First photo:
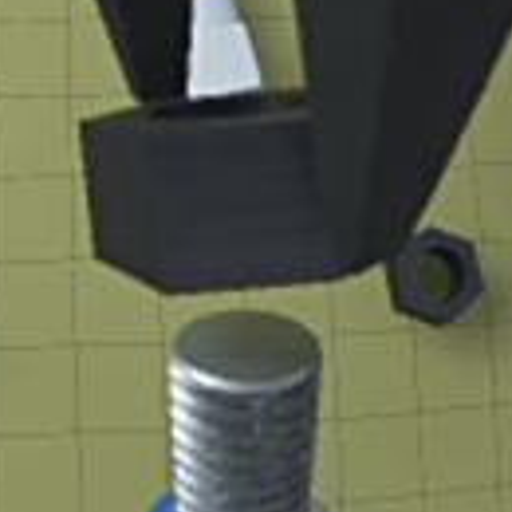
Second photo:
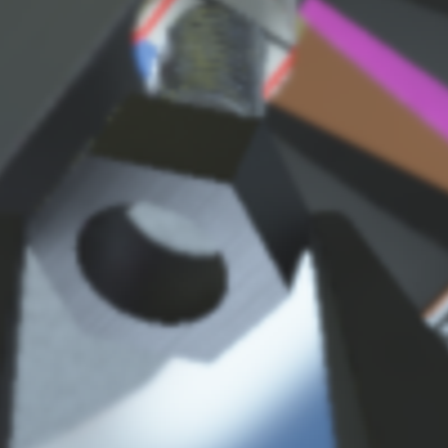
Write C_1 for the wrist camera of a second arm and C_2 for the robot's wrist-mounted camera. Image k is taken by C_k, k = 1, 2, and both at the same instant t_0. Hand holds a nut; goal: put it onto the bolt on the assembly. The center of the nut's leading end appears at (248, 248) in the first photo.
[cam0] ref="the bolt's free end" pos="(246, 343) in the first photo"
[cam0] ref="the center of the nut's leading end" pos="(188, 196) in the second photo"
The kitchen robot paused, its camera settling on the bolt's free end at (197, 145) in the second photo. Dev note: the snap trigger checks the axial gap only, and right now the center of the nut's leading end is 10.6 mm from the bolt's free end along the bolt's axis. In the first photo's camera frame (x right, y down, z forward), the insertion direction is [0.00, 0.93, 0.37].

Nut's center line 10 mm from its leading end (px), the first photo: (239, 144)
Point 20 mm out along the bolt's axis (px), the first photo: (250, 154)
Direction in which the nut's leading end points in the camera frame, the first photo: [0.09, 0.97, 0.21]
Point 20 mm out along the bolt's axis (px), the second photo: (178, 246)
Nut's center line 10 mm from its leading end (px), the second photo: (161, 247)
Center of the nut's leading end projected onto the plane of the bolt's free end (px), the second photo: (197, 146)
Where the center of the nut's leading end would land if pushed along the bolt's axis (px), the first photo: (245, 344)

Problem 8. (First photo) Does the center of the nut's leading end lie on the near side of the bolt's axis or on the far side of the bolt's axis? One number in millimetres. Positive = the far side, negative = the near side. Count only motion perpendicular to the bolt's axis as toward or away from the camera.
-0.1

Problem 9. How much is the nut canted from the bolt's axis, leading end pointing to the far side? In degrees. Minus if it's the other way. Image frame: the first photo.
-9
